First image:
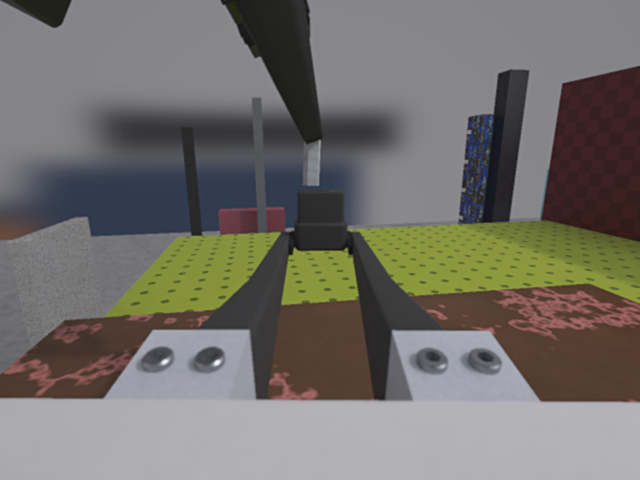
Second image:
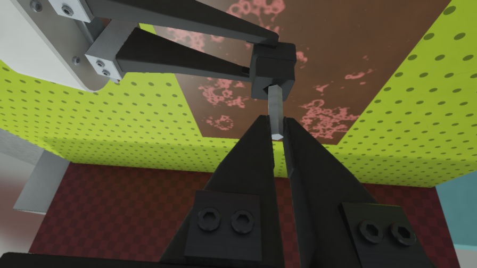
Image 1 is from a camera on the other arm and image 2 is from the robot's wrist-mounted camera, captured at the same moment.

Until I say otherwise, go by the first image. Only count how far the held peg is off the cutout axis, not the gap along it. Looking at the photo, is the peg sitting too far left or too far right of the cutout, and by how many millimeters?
Too far left, 3.9 mm
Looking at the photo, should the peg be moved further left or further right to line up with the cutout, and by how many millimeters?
Further right, 3.9 mm
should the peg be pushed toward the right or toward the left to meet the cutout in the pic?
toward the right
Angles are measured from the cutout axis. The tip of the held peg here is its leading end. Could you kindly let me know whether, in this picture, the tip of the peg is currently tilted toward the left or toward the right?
The tip is tilted toward the left.
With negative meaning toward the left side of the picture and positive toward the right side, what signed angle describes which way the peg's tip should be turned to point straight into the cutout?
+3°
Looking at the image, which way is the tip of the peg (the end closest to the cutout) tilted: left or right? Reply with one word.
left
